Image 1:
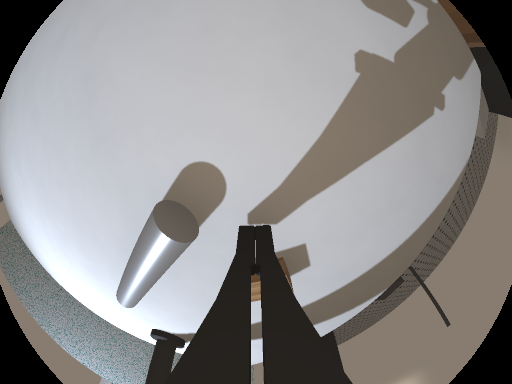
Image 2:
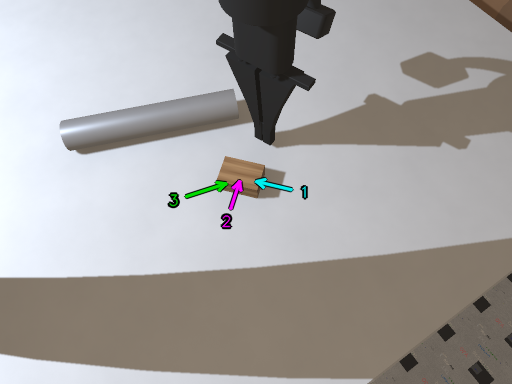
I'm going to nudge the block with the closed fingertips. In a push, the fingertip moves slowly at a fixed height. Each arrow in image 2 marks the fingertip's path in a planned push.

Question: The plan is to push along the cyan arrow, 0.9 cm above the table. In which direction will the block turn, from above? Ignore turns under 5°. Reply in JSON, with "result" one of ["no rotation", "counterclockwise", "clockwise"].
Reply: {"result": "no rotation"}

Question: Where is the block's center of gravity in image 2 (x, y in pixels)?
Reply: (241, 177)
